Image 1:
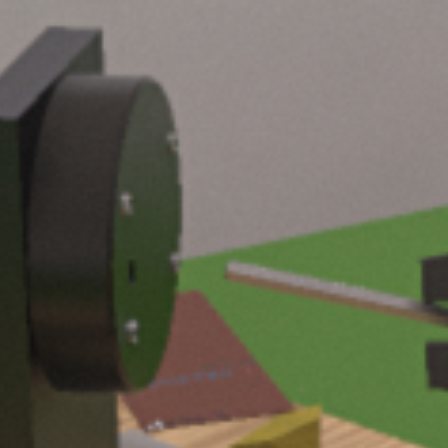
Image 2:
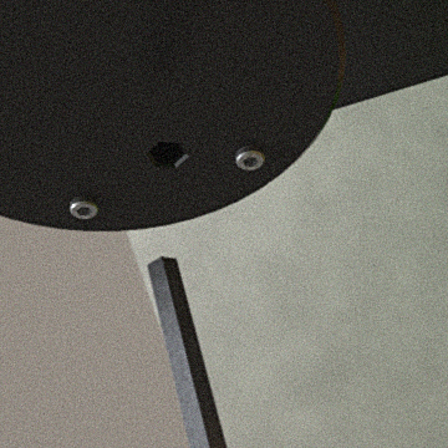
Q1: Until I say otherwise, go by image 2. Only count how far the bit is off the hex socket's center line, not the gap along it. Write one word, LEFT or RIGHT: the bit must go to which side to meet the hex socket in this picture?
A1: RIGHT
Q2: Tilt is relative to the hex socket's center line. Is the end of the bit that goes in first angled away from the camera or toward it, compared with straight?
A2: away
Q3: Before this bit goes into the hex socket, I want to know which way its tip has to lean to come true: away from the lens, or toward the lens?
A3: Toward the lens
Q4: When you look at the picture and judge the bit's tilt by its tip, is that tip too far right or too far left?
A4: The tip is too far left.
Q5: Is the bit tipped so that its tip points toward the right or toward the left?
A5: Its tip points toward the left.
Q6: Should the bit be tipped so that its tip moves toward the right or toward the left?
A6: Its tip should move toward the right.
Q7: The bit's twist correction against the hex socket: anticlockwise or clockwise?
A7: The twist correction is anticlockwise.
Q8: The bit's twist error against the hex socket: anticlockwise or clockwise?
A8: The twist error is clockwise.
